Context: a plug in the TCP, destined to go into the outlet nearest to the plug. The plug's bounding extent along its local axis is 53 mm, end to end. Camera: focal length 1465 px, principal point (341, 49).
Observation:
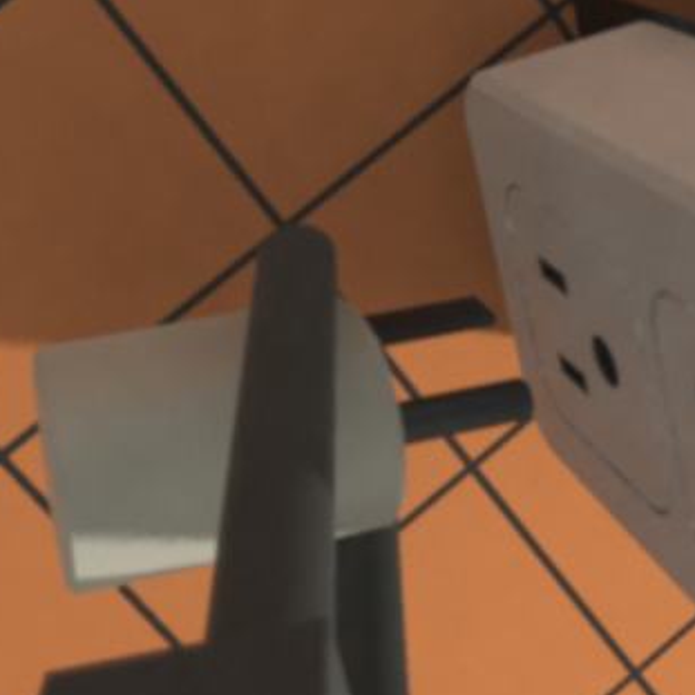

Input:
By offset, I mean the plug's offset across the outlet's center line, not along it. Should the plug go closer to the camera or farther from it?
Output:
Closer
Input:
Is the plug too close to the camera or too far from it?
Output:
Too far
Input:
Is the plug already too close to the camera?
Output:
No
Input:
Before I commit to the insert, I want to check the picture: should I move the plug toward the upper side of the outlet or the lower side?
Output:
Move it toward the upper side in the picture.
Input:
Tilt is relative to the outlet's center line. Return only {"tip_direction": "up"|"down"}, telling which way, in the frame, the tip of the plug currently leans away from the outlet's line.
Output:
{"tip_direction": "down"}
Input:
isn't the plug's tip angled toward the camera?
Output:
no
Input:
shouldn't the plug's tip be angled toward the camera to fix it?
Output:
yes
